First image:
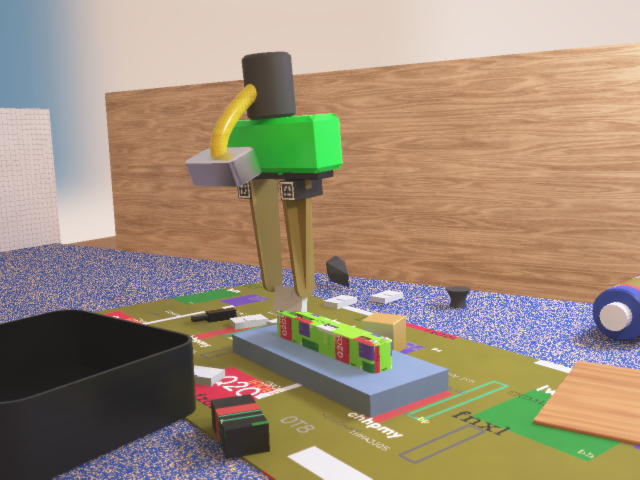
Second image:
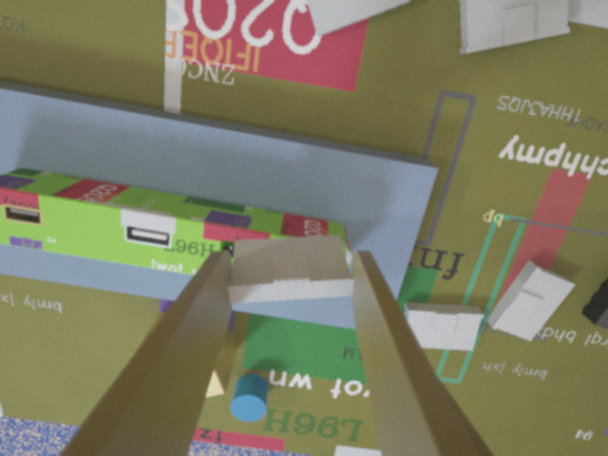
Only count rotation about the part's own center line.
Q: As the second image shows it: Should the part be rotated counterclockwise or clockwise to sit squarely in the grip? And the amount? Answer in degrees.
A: 0°
